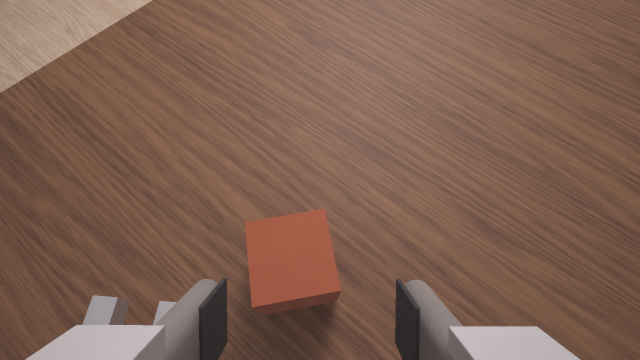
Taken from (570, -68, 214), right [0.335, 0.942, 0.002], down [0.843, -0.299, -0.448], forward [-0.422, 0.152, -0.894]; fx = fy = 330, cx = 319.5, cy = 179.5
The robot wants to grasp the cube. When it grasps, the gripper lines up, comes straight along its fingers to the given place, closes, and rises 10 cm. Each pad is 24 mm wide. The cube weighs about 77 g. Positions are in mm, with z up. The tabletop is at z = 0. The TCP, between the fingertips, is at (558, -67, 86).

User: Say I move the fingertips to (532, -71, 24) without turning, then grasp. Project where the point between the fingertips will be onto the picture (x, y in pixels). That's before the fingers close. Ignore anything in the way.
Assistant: (292, 276)

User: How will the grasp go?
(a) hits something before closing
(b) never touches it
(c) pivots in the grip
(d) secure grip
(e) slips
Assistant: d

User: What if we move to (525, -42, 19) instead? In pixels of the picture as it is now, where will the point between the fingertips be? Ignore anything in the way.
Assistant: (335, 251)

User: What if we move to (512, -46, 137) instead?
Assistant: (323, 111)

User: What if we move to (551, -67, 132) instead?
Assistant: (298, 265)

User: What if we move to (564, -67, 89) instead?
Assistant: (317, 327)

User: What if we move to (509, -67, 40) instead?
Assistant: (284, 228)

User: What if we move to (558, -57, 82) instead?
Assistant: (336, 301)

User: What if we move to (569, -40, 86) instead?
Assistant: (391, 314)
